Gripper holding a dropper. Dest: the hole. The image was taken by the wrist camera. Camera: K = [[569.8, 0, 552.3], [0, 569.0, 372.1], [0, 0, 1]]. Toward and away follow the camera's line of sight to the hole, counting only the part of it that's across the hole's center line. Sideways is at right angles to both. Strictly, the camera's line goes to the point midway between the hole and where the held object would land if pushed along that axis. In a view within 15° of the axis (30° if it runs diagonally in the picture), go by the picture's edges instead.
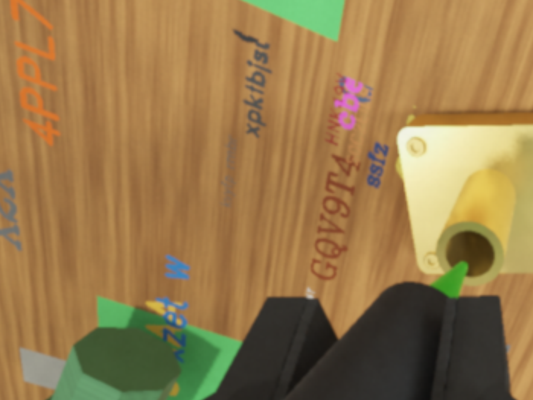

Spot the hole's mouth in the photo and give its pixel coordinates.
[470, 254]
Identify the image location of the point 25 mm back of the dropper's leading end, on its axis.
[425, 319]
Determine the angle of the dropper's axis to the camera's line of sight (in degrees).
30°
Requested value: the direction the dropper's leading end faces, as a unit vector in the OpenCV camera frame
[0.16, -0.56, 0.81]
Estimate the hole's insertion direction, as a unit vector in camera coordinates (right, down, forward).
[0.01, -0.56, 0.83]
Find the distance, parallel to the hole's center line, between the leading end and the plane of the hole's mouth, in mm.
15.0 mm
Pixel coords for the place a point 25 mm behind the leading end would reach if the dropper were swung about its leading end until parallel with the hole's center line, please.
[445, 320]
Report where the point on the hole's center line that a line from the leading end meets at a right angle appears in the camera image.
[461, 280]
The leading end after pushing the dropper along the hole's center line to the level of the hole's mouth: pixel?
[471, 240]
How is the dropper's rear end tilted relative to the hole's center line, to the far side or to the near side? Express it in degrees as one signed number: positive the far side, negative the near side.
4
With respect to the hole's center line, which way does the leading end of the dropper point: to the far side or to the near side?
near side
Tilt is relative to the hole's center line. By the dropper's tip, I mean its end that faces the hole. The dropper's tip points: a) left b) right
b
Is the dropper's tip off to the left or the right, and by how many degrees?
The right, 8°
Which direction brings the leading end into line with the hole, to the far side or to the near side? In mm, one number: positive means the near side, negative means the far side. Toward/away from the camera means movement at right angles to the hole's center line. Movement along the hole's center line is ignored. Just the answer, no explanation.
-3.6
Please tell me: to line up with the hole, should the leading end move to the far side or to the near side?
far side
